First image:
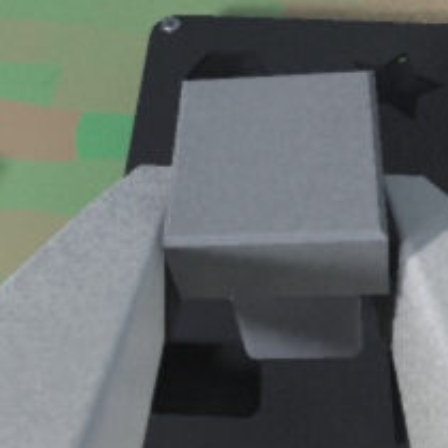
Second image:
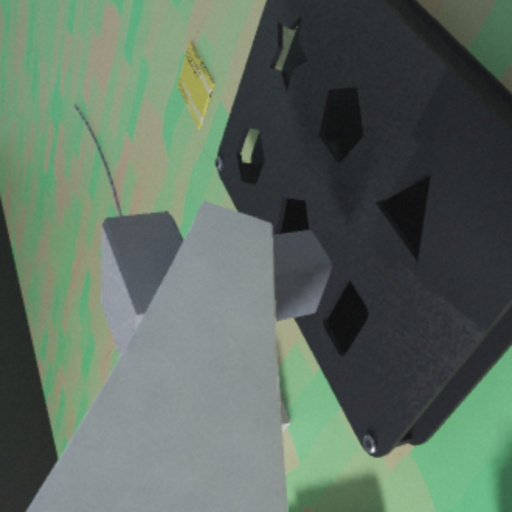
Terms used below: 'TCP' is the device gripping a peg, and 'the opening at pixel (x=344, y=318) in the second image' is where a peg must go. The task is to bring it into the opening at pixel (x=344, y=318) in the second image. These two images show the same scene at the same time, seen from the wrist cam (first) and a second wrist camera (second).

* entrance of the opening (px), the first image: (205, 376)
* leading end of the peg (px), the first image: (303, 319)
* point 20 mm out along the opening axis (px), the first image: (202, 327)
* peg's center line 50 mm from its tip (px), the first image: (275, 152)
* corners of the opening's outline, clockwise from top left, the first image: (154, 336), (262, 340), (260, 418), (144, 413)
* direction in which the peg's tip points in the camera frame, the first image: [0.12, 0.69, 0.72]
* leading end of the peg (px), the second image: (311, 272)
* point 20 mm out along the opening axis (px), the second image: (287, 325)
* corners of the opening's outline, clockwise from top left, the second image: (347, 275), (370, 313), (342, 359), (321, 321)
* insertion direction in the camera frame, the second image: [0.78, -0.06, 0.62]
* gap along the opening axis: 17.8 mm
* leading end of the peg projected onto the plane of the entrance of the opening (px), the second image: (363, 268)
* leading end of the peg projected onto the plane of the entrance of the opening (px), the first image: (298, 363)
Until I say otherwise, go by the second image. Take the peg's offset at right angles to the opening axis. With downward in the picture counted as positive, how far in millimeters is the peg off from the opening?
-14.1 mm
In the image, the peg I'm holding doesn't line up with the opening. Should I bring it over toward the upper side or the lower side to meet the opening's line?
lower
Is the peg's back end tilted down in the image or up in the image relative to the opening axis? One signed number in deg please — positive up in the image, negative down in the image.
-6
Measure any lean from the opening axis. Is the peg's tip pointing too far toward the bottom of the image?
No
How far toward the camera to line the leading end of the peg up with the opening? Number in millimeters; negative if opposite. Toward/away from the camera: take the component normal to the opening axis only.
-11.8
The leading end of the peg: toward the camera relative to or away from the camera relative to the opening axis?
toward
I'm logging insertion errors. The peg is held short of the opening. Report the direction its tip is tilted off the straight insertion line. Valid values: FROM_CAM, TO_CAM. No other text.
TO_CAM
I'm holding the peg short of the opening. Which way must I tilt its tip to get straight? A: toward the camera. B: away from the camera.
B
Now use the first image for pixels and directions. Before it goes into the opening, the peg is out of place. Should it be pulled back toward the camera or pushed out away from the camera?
Pulled back
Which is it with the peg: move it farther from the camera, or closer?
Move it closer to the camera, 3.2 mm.
